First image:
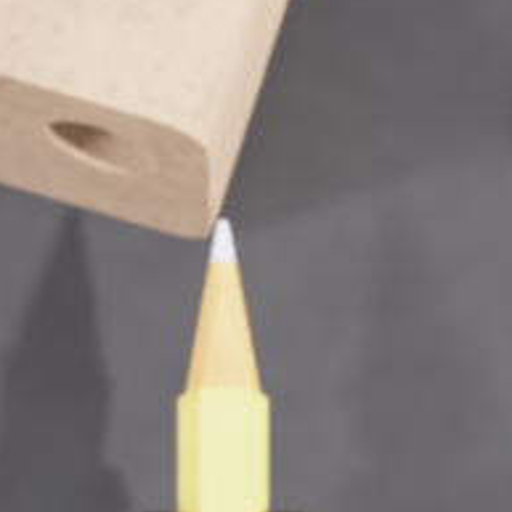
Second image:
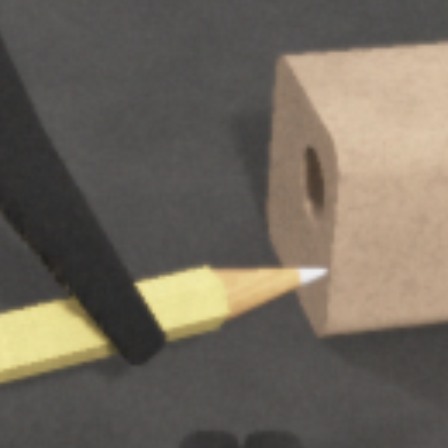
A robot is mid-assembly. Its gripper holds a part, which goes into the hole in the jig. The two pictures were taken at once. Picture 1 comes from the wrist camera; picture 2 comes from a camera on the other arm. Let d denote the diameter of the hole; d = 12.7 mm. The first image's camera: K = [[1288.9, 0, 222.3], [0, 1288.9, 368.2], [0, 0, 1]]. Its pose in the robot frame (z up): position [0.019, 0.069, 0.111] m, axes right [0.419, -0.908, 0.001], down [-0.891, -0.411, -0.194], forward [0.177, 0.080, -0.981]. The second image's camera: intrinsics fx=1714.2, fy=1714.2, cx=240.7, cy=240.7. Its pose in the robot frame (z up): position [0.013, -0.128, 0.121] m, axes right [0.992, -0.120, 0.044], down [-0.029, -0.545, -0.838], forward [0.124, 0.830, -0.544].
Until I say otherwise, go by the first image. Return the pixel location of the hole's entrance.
[102, 149]
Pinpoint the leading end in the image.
[222, 222]
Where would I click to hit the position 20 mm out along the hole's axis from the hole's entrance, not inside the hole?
[41, 322]
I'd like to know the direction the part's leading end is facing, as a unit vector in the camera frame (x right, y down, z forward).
[0.00, -0.96, 0.27]
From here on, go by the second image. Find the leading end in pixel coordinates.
[323, 270]
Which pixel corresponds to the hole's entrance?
[312, 186]
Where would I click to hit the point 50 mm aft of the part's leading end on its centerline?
[30, 341]
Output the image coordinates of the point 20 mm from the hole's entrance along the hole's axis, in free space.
[190, 197]
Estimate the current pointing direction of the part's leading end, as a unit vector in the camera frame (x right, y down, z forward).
[0.84, -0.19, 0.50]
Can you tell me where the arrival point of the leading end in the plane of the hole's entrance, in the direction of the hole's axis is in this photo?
[335, 269]
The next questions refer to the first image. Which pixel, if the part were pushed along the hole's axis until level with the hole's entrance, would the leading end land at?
[227, 206]
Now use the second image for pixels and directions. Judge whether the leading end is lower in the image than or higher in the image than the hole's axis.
lower
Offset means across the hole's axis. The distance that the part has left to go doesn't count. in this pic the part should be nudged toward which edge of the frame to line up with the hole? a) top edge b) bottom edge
a
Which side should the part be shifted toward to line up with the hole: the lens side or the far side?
the far side
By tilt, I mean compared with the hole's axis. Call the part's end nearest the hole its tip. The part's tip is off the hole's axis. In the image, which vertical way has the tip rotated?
Up
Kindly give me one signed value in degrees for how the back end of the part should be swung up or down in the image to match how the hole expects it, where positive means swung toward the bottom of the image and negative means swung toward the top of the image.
-6°
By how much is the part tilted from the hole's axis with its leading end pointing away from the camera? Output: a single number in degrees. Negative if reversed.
+17
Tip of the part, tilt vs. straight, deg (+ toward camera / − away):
-17°
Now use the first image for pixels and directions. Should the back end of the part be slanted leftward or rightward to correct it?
It should be slanted leftward.
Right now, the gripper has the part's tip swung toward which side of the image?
Left
